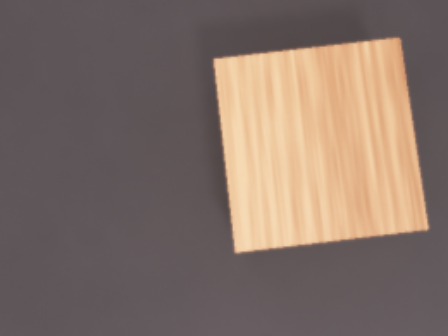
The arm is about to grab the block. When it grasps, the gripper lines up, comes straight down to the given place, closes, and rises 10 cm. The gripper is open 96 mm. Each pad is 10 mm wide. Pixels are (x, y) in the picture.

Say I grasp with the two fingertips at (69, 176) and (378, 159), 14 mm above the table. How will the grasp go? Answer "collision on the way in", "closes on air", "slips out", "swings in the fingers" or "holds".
collision on the way in
